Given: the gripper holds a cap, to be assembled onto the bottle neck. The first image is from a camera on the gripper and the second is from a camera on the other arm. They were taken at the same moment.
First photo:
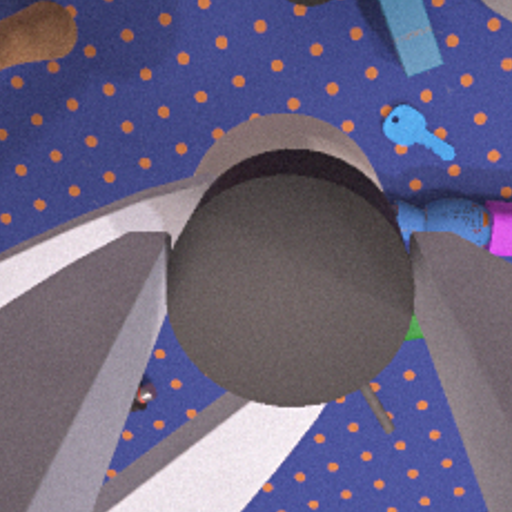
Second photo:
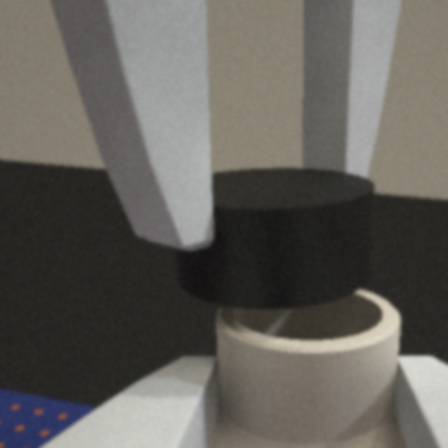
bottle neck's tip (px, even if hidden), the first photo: [282, 293]
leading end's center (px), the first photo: [294, 253]
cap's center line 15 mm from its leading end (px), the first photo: [290, 287]
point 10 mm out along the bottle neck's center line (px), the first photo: [282, 316]
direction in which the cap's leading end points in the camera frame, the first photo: [0.03, -0.22, 0.97]
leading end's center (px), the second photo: [275, 271]
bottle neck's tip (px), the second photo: [308, 310]
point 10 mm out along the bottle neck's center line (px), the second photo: [309, 262]
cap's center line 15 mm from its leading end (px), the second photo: [273, 201]
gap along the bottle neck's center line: 5.4 mm
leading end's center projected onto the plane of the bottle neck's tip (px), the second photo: [275, 296]
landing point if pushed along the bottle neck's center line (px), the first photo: [294, 243]
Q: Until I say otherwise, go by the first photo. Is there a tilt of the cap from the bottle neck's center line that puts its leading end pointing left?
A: no
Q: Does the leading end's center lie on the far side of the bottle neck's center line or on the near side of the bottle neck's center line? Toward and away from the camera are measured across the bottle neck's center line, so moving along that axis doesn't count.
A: near side
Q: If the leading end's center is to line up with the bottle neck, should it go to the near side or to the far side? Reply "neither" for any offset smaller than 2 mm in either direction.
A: far side
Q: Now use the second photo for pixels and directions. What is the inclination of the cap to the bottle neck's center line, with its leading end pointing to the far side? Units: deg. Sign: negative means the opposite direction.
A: 3
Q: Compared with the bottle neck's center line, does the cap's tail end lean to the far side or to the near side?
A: near side
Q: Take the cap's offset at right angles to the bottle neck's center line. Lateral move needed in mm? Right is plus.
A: 6.8 mm
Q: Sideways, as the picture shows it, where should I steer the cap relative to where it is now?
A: Further right
